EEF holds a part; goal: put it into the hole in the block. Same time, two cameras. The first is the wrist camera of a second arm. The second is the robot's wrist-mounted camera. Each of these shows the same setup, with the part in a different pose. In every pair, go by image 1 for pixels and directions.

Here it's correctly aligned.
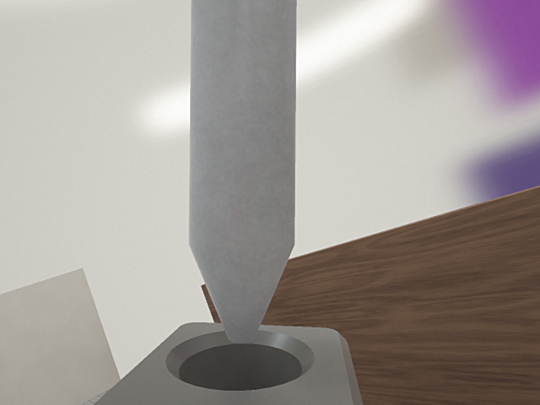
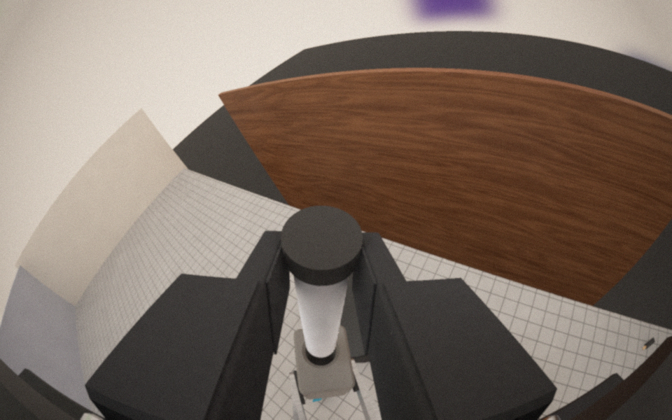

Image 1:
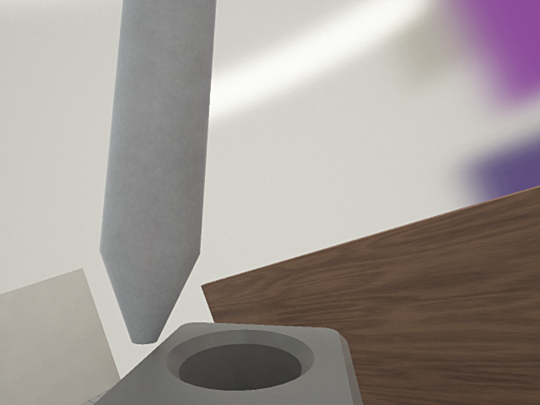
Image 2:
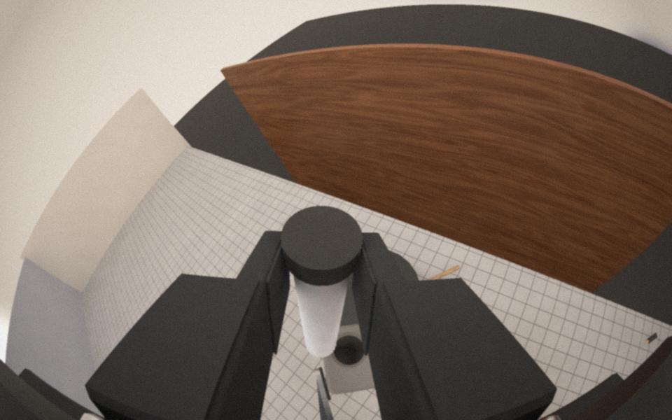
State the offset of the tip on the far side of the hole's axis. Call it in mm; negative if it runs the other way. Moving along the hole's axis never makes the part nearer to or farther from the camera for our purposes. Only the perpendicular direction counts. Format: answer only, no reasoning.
8

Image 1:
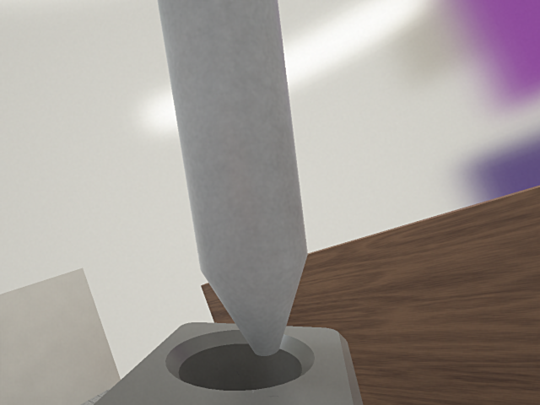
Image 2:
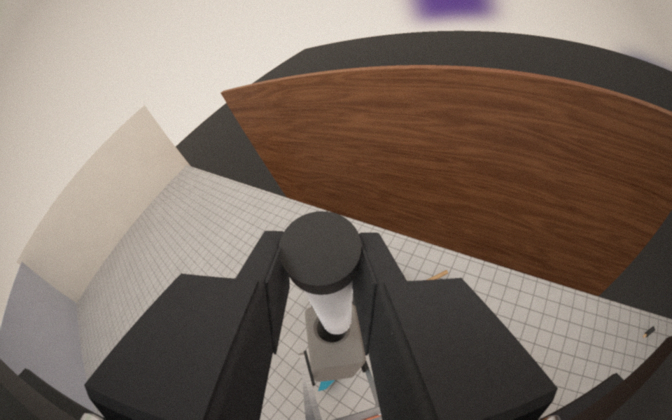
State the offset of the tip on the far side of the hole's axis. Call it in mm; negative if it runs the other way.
1
